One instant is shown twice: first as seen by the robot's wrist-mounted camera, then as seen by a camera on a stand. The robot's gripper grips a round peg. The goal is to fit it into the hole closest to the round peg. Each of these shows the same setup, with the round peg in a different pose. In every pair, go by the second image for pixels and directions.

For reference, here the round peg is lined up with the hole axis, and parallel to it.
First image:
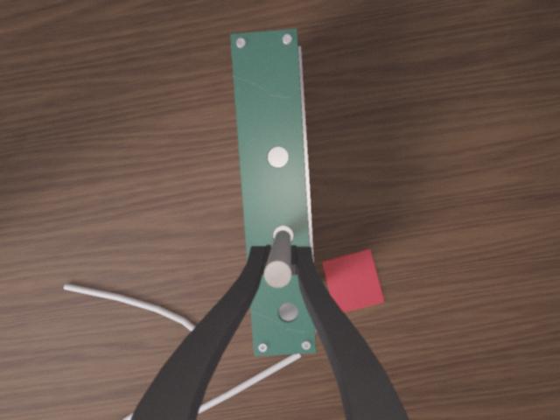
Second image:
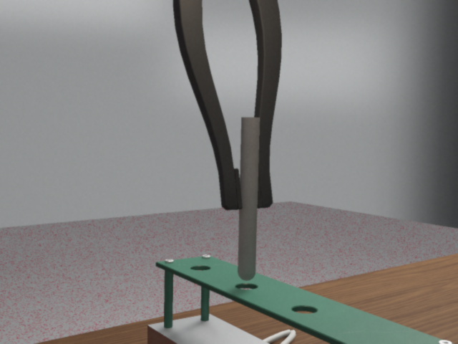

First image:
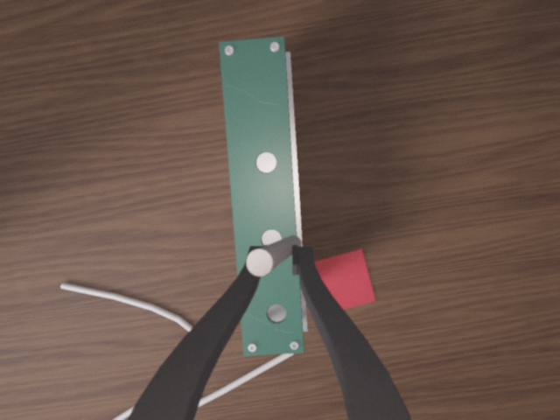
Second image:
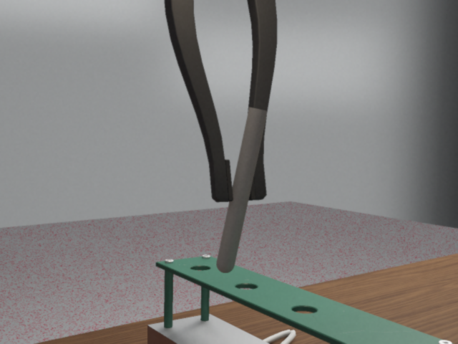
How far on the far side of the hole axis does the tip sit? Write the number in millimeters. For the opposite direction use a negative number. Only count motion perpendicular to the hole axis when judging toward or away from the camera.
-6.5

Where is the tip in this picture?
[223, 272]

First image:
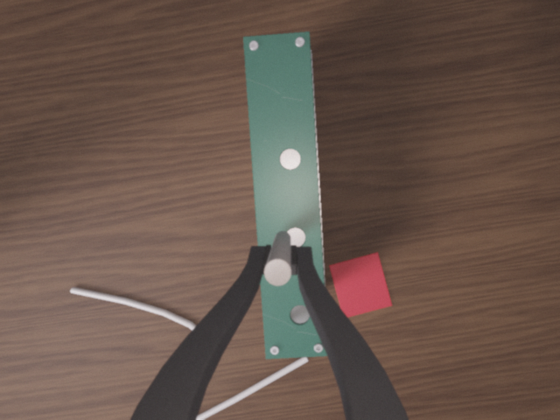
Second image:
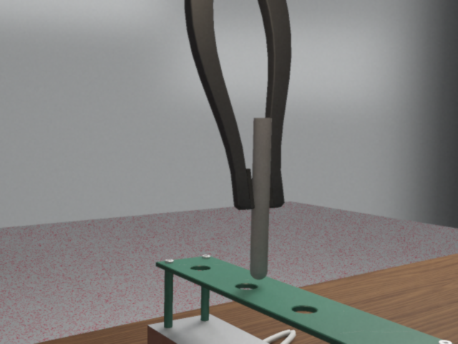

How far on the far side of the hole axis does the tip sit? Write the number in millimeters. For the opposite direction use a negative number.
3.2

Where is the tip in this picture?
[258, 279]

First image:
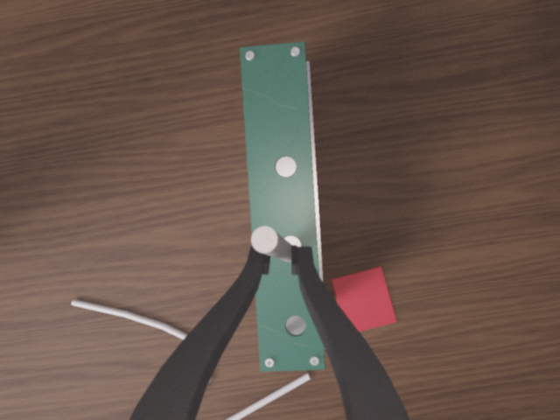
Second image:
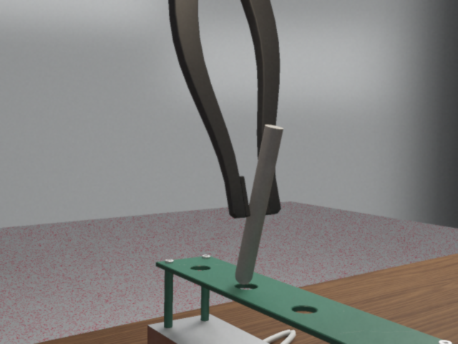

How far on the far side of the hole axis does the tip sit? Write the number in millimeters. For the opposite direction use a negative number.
3.5

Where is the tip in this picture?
[242, 283]

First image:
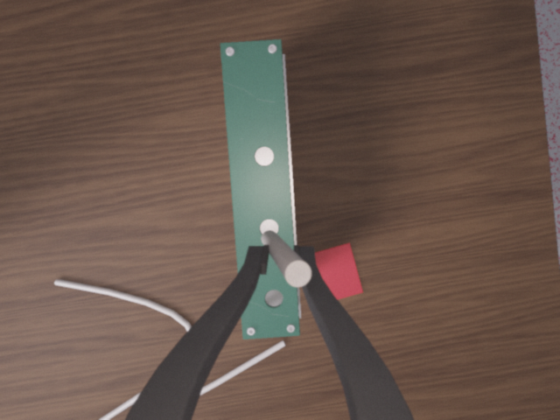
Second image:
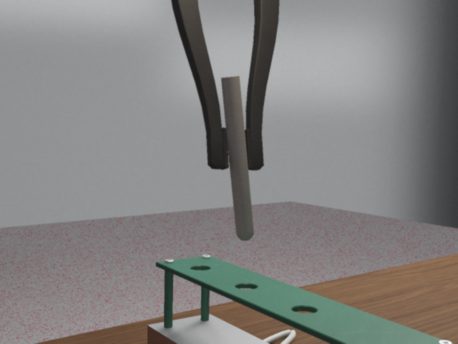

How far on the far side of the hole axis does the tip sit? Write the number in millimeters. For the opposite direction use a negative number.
1.5

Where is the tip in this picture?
[245, 240]
